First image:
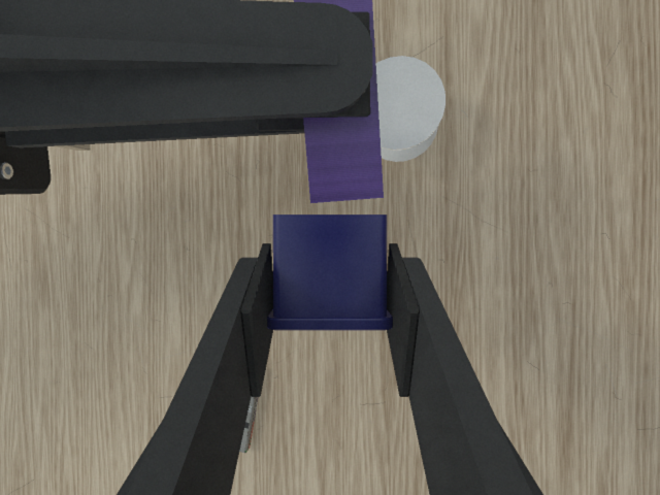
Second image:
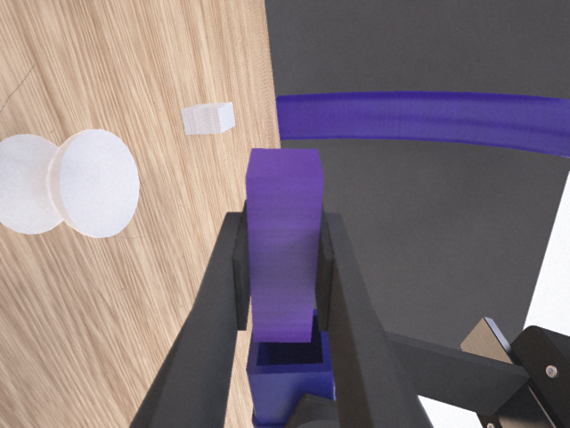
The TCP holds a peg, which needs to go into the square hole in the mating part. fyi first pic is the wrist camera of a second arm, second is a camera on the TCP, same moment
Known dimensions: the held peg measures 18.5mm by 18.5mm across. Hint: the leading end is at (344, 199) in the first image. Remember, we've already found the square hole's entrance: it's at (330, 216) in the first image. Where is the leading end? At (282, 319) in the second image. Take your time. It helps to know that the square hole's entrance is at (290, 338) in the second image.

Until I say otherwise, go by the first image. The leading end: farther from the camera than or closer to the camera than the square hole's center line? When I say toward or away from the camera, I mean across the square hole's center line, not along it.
farther
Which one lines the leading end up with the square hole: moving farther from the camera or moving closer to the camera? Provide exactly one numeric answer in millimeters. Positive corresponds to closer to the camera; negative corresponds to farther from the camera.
3
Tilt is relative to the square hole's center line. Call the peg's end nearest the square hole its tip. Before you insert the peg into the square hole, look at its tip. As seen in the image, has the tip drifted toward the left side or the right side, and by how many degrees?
The right side, 4 degrees
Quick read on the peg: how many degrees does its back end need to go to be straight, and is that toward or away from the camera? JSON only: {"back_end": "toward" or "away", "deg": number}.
{"back_end": "away", "deg": 6}
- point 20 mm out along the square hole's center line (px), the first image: (330, 141)
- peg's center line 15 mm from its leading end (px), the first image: (340, 143)
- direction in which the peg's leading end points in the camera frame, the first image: [0.08, 0.99, 0.14]
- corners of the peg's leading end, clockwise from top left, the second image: (257, 299), (307, 300), (310, 342), (253, 341)
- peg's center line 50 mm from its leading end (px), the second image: (284, 190)
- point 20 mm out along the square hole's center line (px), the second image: (284, 292)
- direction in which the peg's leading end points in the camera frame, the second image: [-0.02, 0.85, 0.53]
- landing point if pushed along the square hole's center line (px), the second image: (283, 329)
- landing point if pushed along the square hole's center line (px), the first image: (344, 216)
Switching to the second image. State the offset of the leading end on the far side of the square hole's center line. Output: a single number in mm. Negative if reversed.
4
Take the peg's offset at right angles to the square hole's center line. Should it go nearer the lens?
Yes
